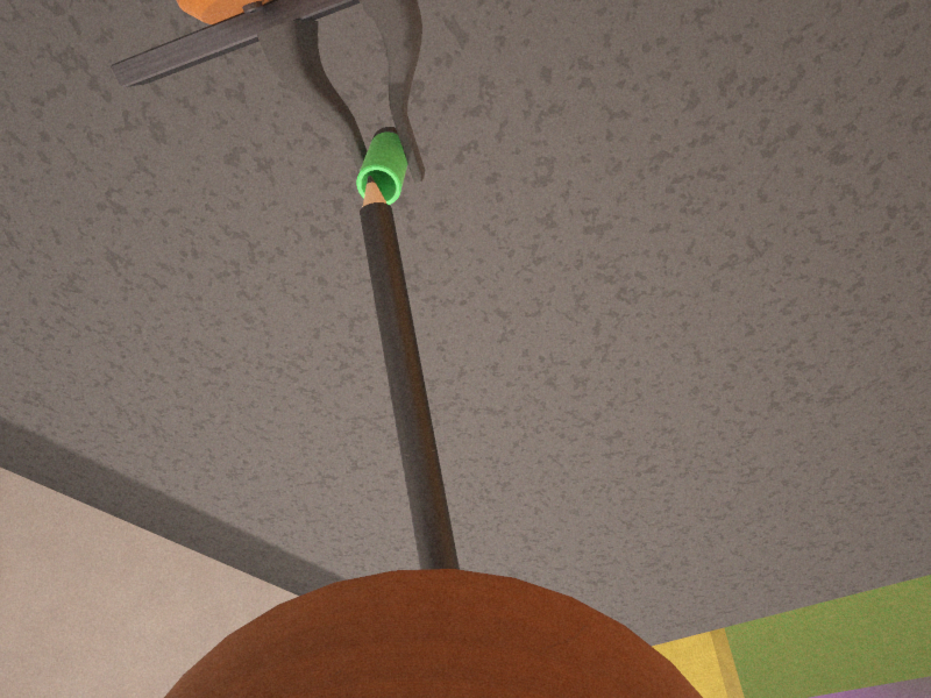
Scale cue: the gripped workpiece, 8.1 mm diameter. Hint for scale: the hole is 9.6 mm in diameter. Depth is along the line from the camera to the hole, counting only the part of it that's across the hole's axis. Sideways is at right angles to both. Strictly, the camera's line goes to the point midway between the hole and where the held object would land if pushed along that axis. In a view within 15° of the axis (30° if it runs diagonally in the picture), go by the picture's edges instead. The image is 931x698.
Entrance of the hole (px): (378, 186)
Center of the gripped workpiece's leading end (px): (369, 176)
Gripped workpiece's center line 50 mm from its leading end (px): (403, 366)
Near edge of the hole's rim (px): (383, 171)
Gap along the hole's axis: 7 mm
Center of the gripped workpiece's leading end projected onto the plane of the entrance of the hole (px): (374, 163)
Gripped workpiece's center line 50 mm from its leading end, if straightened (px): (324, 303)
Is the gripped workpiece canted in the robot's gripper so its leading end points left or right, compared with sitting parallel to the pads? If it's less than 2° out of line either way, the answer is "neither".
Left
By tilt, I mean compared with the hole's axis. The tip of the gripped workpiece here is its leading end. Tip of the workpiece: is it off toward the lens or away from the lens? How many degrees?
Toward the lens, 24°
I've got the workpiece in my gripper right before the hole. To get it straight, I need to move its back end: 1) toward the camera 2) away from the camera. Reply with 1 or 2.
1
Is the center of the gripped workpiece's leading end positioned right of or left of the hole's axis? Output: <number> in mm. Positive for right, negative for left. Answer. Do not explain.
-3
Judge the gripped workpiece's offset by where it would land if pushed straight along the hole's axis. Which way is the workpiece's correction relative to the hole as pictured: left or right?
Right
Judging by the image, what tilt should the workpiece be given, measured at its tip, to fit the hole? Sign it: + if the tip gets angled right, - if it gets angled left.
25°
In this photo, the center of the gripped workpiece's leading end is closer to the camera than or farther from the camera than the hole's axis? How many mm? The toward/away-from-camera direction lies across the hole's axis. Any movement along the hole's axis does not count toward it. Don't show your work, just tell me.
Closer, 6 mm
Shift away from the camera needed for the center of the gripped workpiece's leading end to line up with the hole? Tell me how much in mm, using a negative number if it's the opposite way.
6
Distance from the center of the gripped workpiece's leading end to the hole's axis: 7 mm
